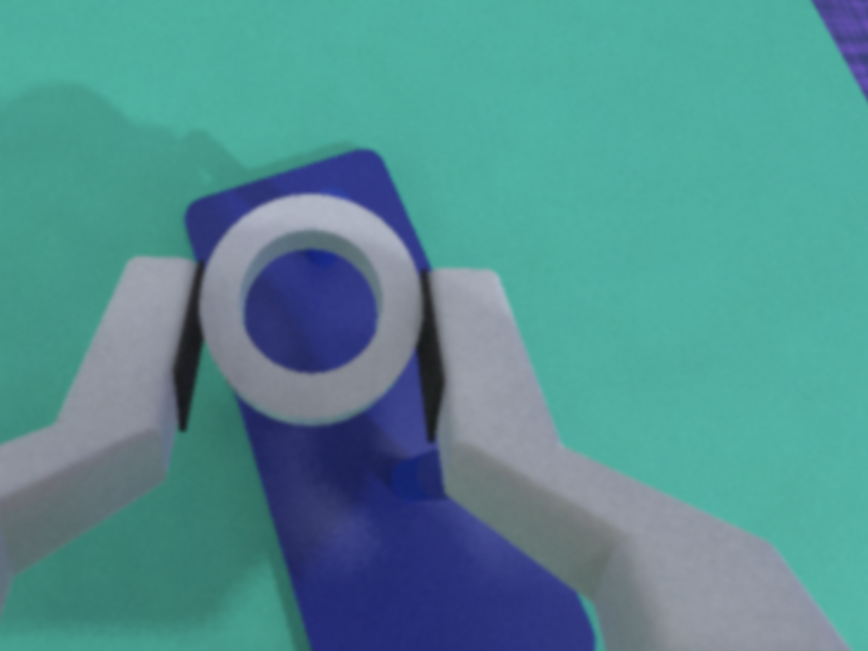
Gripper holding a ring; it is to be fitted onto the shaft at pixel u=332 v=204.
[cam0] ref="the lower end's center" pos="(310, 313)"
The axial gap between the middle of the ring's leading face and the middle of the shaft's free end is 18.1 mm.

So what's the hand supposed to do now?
Tilt the ring's back end 3 deg right, pivoting on its lower end. Shift the ring 23.8 mm away from the camera. Then slide it straight on.

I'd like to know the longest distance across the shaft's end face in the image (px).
39 px

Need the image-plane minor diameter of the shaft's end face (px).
36 px

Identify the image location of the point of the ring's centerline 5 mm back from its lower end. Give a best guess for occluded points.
(310, 304)

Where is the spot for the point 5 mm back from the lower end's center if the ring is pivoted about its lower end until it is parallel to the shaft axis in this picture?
(312, 304)

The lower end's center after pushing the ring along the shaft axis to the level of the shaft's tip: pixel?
(304, 340)
